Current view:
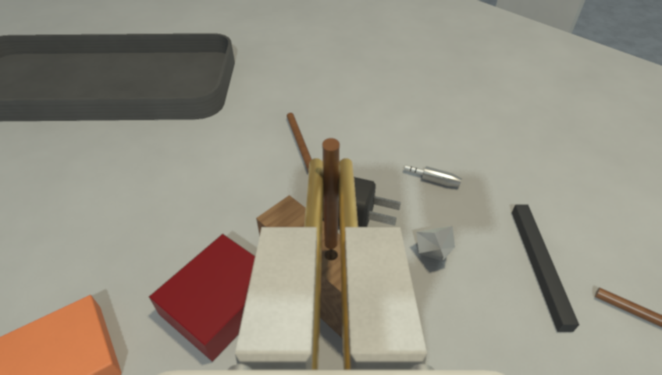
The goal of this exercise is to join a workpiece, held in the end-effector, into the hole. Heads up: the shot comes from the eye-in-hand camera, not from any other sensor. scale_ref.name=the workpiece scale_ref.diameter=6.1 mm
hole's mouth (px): (331, 254)
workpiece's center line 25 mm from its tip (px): (331, 211)
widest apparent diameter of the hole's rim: 14 px
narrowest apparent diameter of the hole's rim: 11 px
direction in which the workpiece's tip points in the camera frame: [0.00, 0.62, 0.78]
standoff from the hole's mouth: 8.9 mm
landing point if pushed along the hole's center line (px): (331, 254)
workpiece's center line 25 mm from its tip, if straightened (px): (330, 207)
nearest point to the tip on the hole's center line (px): (331, 243)
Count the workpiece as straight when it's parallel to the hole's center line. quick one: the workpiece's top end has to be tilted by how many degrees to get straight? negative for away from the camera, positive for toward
-5°
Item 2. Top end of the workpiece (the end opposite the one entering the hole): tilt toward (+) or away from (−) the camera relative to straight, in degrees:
5°
